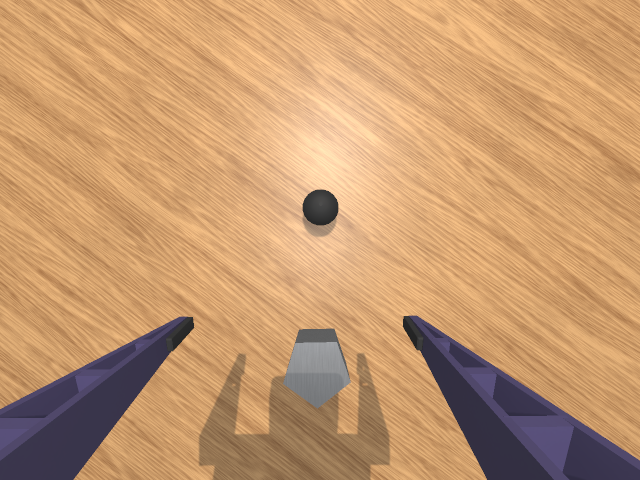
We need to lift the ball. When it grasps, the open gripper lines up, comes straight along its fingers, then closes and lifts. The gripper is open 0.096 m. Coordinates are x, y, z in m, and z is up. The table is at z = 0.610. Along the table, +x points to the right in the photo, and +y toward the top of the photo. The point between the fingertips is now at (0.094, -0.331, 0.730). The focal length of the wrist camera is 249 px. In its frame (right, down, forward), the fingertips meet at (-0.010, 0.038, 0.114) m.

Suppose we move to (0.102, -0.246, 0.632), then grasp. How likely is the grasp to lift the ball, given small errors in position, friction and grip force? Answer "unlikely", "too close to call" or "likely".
unlikely

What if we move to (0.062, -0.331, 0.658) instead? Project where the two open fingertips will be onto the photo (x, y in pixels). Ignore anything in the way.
(200, 295) and (327, 294)

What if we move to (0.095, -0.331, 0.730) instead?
(196, 321) and (405, 321)
